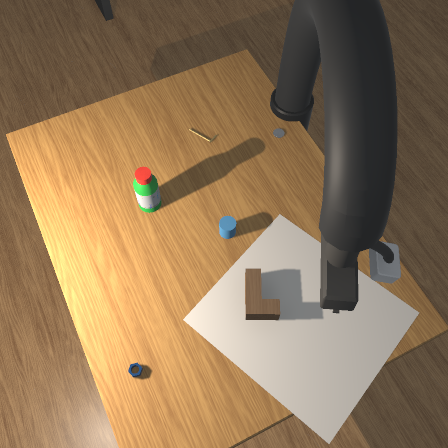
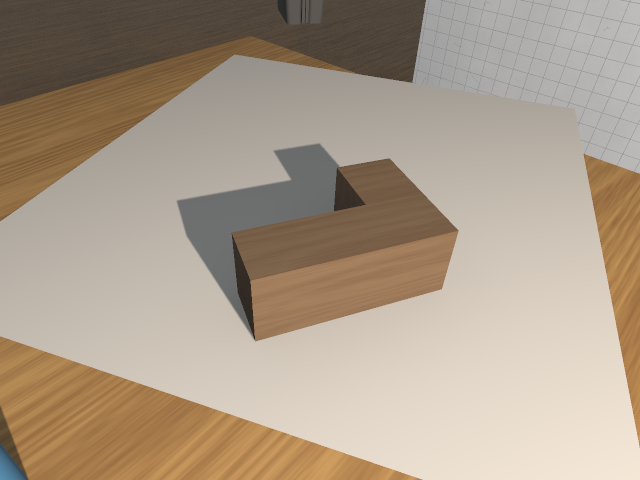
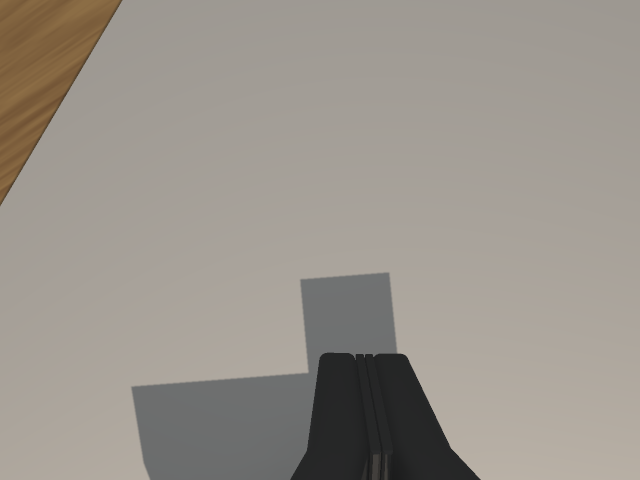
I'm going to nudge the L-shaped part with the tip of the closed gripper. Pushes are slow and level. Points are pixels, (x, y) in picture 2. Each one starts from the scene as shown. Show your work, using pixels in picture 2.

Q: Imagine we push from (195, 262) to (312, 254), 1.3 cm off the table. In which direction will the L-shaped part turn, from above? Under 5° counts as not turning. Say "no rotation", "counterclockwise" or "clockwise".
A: Center of mass: (353, 247)
The line of the push goes through the center of mass.
The fingertip meets that side 77° from head-on, so it slides along it, and the force ends up right of the center of mass.
That turns it counterclockwise.
Answer: counterclockwise

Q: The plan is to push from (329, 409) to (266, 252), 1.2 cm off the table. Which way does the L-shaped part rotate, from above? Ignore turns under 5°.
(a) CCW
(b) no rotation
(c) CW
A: Center of mass: (353, 247)
Looking along the push, its line passes 3.3 cm left of the center of mass.
Pushing on the left turns it clockwise.
Answer: c

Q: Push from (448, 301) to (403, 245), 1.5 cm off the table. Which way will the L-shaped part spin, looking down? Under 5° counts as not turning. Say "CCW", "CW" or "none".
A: Center of mass: (353, 247)
Looking along the push, its line passes 2.0 cm right of the center of mass.
Pushing on the right turns it counterclockwise.
Answer: CCW
